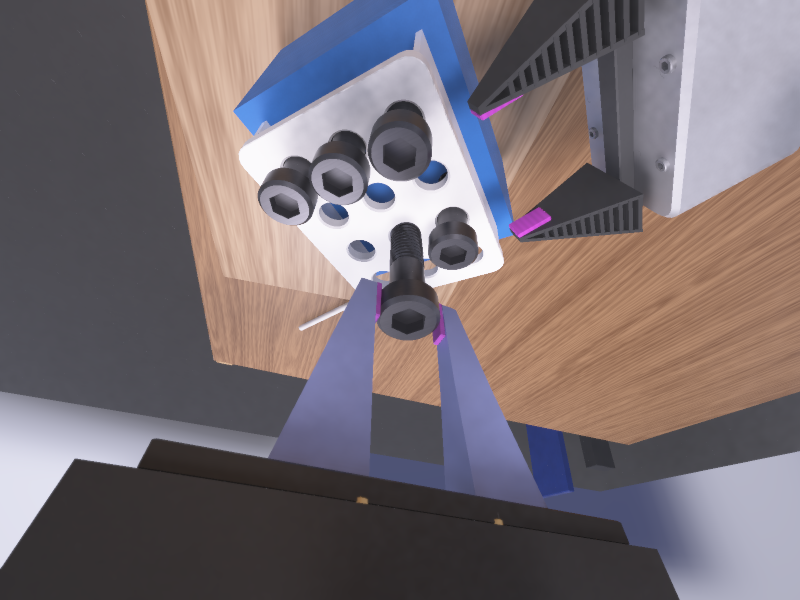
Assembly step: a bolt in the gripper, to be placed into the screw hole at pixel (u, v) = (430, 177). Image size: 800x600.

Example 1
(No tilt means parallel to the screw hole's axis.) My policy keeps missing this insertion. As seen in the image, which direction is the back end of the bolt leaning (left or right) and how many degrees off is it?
Right, 4 degrees

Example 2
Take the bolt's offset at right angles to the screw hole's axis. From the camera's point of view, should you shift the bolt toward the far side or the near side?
The near side

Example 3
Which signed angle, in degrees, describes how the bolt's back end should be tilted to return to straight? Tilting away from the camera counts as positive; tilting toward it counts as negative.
+10°

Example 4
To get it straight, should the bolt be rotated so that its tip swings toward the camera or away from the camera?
Toward the camera

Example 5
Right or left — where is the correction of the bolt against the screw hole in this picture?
Right
